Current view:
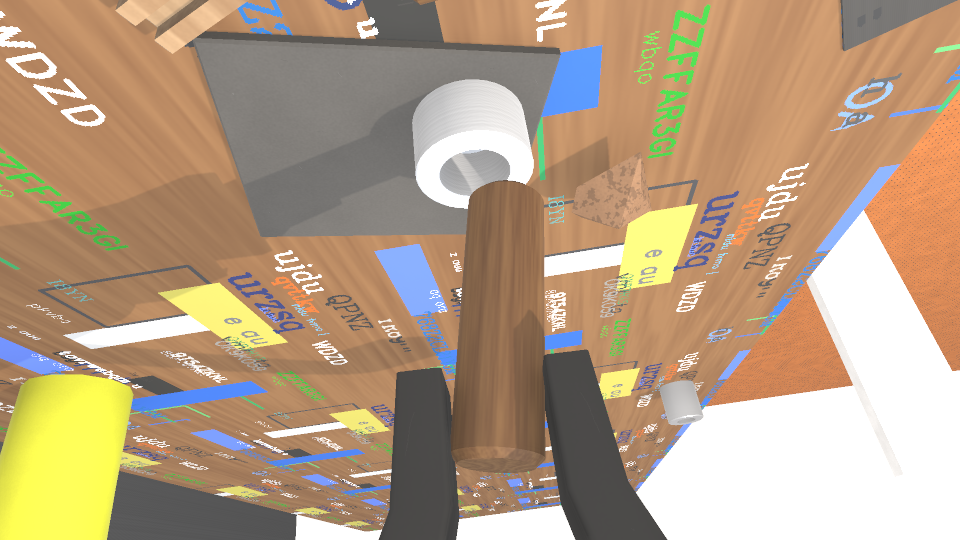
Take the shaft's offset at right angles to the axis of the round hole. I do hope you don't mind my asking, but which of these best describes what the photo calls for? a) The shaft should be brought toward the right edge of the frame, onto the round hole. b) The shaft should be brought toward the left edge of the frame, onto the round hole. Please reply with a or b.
b
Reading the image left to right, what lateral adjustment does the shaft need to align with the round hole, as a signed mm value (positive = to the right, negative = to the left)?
-7.3 mm
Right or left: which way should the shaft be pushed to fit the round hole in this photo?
It should be pushed to the left.
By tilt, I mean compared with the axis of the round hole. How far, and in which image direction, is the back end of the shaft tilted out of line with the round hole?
9.2° to the left
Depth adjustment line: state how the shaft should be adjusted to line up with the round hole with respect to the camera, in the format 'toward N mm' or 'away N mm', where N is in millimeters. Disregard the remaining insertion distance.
away 4.2 mm
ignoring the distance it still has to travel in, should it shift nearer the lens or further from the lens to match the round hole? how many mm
further from the lens, 4.2 mm
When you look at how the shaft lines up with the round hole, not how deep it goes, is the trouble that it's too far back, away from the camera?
No
